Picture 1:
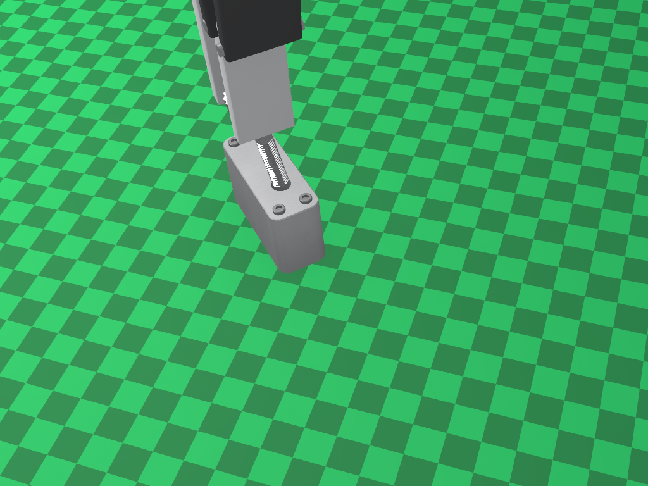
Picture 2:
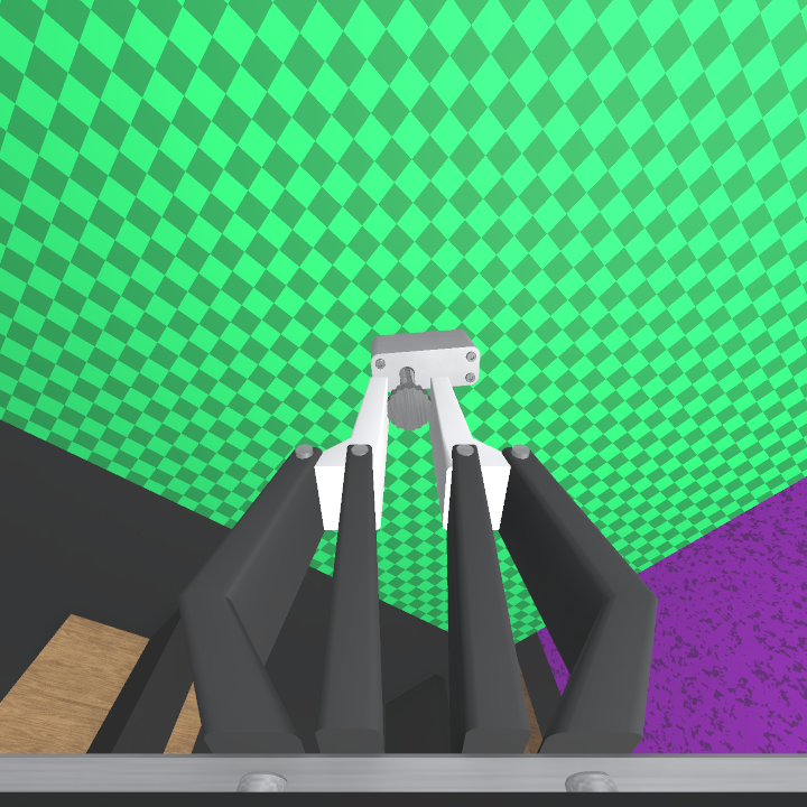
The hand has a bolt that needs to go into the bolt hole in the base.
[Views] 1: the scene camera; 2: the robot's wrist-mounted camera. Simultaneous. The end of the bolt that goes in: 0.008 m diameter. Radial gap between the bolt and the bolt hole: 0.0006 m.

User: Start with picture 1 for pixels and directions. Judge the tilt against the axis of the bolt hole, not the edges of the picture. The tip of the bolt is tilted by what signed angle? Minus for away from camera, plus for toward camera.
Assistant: -5°

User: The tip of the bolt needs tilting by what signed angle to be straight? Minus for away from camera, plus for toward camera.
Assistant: +5°

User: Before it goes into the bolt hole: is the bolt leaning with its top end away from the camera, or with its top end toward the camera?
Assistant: toward

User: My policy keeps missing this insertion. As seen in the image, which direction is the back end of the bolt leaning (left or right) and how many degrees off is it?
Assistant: Left, 8 degrees
